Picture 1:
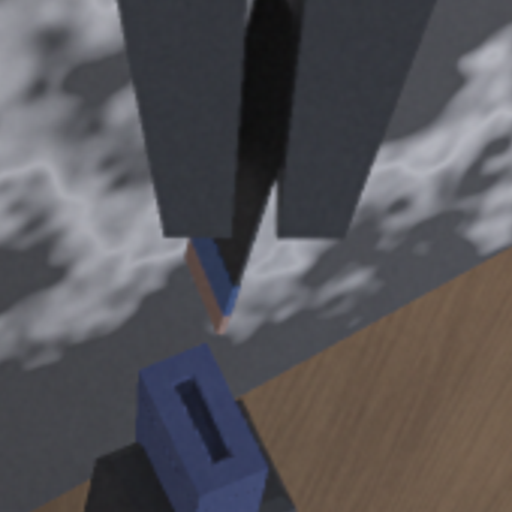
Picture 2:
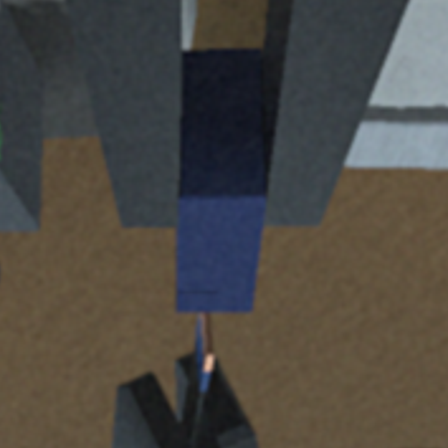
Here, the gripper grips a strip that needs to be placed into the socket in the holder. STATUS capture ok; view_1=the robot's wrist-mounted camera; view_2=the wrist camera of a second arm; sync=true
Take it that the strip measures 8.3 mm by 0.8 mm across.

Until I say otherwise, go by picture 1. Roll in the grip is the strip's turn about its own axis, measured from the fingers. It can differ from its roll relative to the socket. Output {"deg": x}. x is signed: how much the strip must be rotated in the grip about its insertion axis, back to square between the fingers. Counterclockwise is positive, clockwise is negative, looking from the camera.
{"deg": -22}
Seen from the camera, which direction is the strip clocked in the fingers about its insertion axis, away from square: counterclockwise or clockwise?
counterclockwise
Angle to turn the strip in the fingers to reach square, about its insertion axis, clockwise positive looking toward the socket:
+22°
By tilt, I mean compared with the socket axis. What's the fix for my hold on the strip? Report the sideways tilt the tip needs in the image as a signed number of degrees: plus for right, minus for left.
5°
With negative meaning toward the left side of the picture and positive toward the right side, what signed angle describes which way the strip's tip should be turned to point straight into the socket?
+5°
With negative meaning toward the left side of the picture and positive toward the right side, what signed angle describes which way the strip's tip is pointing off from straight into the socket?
-5°
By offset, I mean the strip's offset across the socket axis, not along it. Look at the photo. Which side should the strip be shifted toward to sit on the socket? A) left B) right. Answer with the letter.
B
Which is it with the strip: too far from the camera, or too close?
Too far from the camera, 1.8 mm.
